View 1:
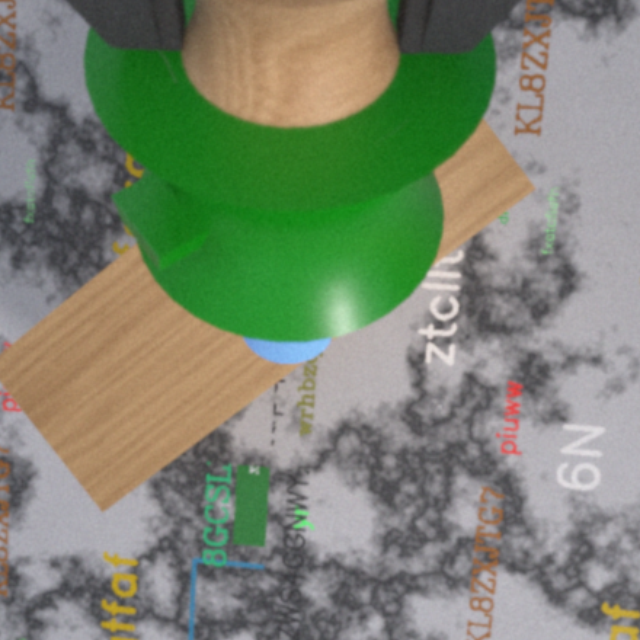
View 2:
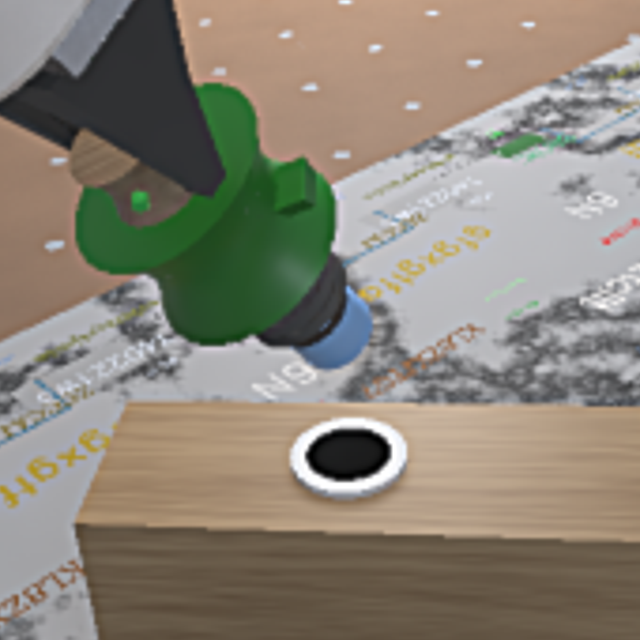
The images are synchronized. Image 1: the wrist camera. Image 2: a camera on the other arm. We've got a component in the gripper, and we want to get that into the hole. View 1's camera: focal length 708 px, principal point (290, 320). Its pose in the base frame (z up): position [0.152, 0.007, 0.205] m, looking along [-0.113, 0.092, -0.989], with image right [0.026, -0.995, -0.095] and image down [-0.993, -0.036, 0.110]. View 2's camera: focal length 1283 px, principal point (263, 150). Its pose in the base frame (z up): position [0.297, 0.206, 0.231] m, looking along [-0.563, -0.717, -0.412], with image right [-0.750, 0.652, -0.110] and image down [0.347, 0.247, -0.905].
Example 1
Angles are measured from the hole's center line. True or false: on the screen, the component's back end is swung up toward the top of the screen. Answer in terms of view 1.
True

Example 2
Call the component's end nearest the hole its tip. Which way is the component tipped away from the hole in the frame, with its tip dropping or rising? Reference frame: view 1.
dropping

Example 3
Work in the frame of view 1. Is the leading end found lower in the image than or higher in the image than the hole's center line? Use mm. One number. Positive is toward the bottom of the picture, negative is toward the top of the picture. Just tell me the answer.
7.8

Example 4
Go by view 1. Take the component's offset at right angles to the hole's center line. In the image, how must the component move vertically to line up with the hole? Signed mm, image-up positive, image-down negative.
+7.8 mm

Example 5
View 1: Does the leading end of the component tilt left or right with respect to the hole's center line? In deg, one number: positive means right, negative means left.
-5

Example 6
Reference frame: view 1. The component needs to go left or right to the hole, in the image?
Left

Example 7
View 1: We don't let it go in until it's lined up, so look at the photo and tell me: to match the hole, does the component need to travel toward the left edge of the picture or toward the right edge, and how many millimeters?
Toward the left edge, 7.8 mm

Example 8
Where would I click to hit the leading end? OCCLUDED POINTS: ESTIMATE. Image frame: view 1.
(287, 321)

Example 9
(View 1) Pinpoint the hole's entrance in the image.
(263, 274)

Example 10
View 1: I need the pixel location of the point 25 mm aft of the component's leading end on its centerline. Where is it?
(288, 248)

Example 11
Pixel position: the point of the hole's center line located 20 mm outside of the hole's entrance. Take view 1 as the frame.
(250, 279)

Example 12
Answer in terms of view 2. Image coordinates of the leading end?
(338, 335)

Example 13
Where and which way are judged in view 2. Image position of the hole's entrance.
(348, 453)

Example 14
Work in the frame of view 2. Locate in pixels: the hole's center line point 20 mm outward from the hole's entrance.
(341, 379)

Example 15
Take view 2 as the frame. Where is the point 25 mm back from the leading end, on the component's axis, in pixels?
(277, 279)

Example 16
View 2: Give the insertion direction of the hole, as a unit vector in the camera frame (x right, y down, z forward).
[0.11, 0.90, 0.41]

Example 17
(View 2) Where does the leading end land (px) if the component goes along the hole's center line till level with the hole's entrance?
(347, 423)

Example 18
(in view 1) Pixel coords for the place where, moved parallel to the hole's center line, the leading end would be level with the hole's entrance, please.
(298, 309)

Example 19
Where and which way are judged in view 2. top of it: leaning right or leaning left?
left
